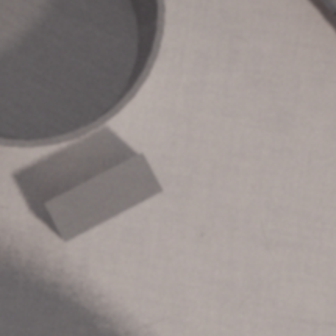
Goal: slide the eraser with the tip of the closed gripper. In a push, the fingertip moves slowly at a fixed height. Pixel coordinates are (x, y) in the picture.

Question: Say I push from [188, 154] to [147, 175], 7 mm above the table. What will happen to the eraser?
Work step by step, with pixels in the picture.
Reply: In the picture, it goes mostly left.
The center of mass is at [104, 198].
The push's line passes through the center of mass.
Pushing left, through the center of mass, slides it with almost no turn.
Answer: It slides along with almost no turn.
